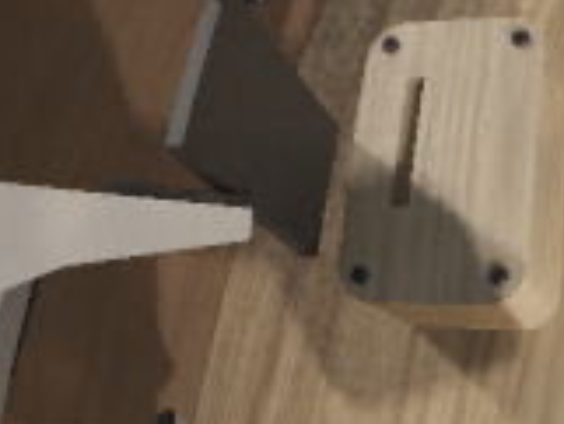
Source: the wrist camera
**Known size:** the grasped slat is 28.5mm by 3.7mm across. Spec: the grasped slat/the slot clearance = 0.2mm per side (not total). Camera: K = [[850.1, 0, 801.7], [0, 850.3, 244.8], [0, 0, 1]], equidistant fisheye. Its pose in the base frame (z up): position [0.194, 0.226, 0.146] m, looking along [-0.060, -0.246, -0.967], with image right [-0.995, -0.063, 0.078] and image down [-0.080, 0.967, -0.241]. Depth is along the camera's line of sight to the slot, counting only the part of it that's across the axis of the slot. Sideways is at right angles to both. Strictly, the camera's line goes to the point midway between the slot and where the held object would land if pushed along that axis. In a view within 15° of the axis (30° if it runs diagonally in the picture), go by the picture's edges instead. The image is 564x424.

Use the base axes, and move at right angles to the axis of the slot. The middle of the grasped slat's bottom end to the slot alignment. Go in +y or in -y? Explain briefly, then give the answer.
Move down in the image ≈ -19.8 mm, along [0.52, 0.86, 0.00]
Move away from the camera ≈ -7.4 mm, along [0.86, -0.52, 0.00]
y: -19.8 × 0.86 + -7.4 × -0.52 = -13.2 mm
=> -y

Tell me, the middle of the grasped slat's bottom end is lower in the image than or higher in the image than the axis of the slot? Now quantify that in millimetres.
lower, 19.8 mm

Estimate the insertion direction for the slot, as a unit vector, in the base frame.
[0.00, 0.00, -1.00]

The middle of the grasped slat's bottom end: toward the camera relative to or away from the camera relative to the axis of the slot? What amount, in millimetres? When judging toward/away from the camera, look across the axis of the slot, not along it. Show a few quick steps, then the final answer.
Bottom at [320, 191], slot at [407, 140]
Gap along the axis ≈ 2.8 mm
Pushed straight in, it lands at [326, 195]
Its miss has a component of 29.8 px away from the camera
Scale that way ≈ 4.01 px/mm
Offset = 29.8 / 4.01 = 7.4 mm
=> away, 7.4 mm

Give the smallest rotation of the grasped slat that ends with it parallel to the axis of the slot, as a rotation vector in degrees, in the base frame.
[-4, 3, 0]

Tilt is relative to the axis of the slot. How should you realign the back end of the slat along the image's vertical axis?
Tilt it down

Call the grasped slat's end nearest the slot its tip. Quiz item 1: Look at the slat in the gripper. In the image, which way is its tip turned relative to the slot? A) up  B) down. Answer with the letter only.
B
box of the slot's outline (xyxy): [391, 76, 425, 207]
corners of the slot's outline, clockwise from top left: [408, 77], [425, 76], [408, 207], [391, 207]
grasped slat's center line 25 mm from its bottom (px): [271, 141]
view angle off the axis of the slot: 30°
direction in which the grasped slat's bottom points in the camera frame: [-0.14, 0.30, 0.94]
